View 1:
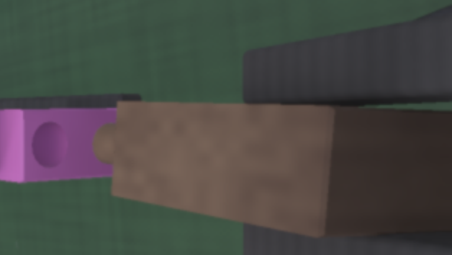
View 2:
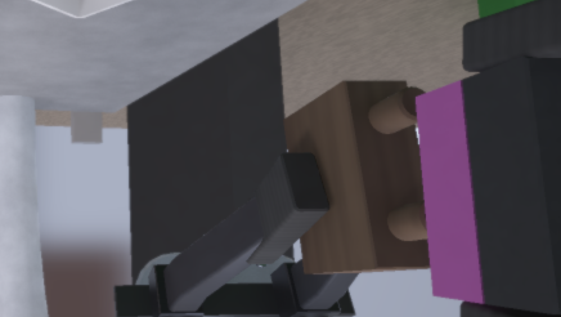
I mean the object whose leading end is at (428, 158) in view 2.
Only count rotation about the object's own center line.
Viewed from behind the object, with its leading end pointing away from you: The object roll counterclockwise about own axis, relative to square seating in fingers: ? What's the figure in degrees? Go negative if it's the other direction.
-0.3

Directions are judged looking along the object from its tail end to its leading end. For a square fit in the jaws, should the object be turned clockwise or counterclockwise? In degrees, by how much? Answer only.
Counterclockwise, 0.3°

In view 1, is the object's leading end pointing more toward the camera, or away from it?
Away

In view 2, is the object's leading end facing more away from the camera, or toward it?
Toward
